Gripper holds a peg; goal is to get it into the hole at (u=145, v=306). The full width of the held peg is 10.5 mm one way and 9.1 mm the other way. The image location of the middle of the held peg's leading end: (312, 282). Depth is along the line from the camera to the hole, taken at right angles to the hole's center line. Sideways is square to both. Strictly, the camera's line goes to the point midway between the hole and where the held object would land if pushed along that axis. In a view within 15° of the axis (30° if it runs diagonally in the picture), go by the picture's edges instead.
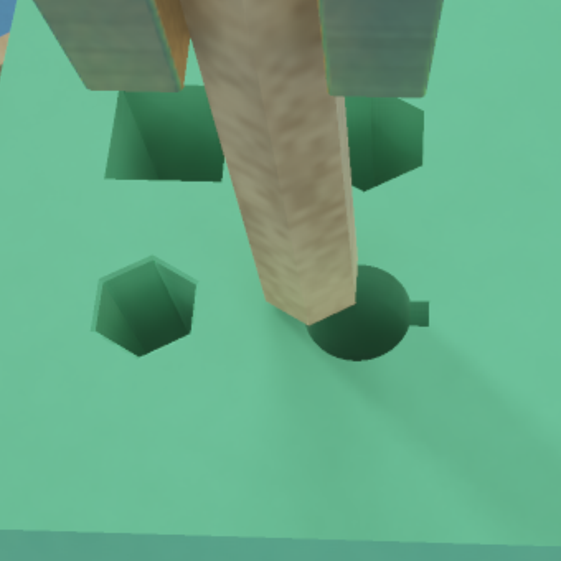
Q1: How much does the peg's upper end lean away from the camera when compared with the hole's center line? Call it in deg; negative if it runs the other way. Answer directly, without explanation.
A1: 0

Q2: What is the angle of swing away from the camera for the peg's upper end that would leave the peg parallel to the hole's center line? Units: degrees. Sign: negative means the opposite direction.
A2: 0

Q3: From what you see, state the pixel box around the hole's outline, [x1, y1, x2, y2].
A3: [95, 260, 195, 353]

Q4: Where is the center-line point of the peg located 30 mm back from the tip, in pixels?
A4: (275, 75)

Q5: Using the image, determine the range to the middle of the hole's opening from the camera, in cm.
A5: 9.9 cm

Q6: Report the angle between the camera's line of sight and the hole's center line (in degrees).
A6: 32°

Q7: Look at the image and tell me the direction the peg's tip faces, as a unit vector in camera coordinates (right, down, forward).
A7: [0.00, 0.34, 0.94]

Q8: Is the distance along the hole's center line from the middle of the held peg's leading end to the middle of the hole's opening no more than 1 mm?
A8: Yes

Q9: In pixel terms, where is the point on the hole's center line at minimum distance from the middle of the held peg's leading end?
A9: (145, 305)

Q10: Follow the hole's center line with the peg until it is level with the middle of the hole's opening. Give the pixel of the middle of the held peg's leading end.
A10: (312, 283)

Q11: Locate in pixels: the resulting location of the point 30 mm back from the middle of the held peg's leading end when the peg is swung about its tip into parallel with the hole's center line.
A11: (275, 75)

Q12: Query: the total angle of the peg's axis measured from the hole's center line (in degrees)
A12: 0°
